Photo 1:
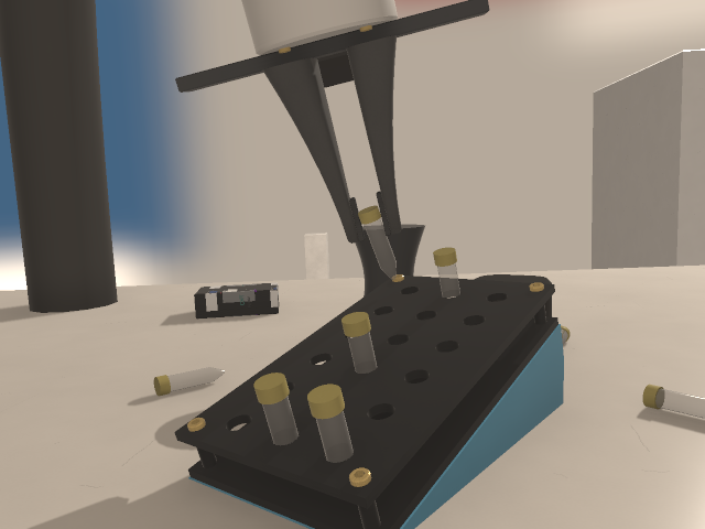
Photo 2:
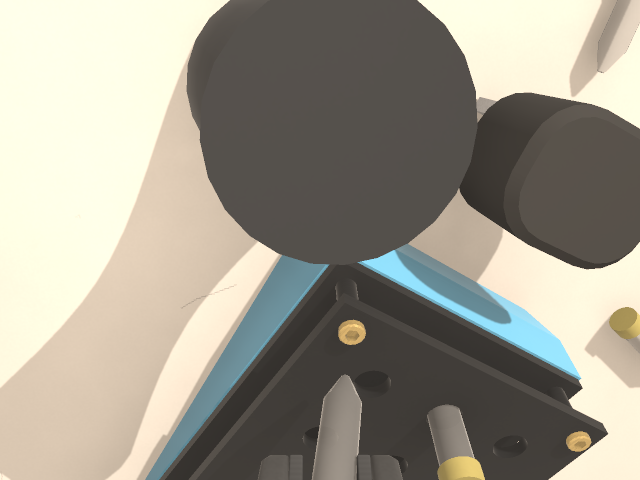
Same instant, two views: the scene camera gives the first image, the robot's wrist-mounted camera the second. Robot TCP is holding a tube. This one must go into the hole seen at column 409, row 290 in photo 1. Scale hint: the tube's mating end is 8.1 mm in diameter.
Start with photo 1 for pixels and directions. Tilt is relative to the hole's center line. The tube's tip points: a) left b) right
b
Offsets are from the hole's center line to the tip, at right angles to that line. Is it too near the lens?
No
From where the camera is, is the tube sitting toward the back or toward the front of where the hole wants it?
back
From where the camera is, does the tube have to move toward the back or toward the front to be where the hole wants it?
front
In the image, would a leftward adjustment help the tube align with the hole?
No
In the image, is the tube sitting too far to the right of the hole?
No
